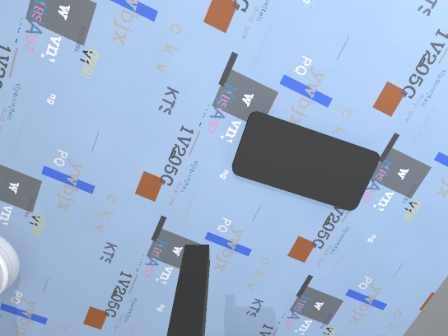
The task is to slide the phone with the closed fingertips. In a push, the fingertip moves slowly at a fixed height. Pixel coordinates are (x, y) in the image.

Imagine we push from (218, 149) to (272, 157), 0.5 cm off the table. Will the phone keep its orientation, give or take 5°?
Yes.

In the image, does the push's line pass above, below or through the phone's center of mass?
Through it

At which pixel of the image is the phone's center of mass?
(304, 162)

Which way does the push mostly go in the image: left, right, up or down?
right
